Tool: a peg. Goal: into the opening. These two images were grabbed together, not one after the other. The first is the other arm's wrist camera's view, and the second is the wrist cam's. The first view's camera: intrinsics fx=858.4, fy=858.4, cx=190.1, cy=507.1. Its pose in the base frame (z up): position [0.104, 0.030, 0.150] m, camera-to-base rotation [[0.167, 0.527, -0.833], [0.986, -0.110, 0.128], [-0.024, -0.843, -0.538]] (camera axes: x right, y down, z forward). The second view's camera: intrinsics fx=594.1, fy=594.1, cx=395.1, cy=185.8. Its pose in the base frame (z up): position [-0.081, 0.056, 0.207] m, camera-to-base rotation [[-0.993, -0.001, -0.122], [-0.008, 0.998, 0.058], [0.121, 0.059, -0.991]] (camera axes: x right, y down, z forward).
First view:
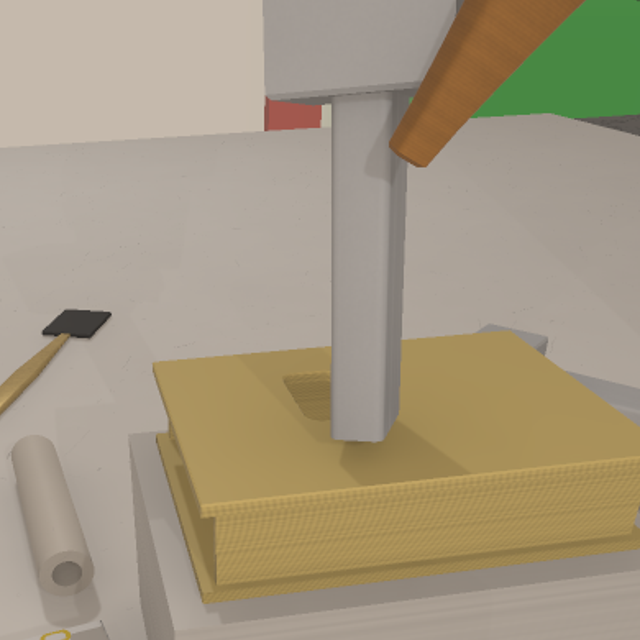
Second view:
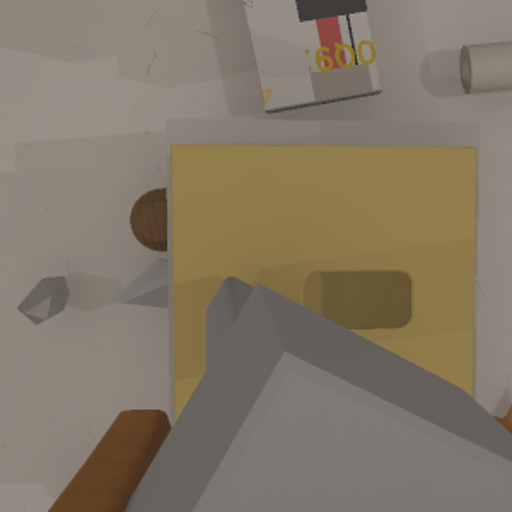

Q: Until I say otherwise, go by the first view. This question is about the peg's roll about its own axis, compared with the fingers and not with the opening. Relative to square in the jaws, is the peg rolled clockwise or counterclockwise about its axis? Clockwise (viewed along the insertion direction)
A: Clockwise
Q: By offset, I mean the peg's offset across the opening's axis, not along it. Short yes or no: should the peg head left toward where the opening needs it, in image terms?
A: Yes
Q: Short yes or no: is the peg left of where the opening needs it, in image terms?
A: No
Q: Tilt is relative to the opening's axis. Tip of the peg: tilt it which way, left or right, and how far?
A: 4° to the left
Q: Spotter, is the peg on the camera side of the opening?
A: Yes
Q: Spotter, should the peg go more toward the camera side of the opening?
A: No
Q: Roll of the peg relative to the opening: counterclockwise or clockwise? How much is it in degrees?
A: Clockwise, 31 deg
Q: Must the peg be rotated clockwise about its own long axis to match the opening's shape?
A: No
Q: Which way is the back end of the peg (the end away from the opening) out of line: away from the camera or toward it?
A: Away from the camera
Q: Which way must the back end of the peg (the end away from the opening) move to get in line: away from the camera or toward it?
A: Toward it
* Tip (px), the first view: [366, 424]
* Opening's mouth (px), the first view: [322, 394]
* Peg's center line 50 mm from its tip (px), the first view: [370, 195]
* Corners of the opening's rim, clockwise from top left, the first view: [280, 374], [334, 369], [369, 415], [309, 421]
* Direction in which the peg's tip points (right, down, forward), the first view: [0.06, 0.93, 0.38]
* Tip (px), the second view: [260, 317]
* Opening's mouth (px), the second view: [358, 301]
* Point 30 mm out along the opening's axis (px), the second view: [366, 337]
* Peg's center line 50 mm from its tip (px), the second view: [285, 395]
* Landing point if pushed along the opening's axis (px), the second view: [261, 313]
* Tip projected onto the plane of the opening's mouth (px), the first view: [365, 436]
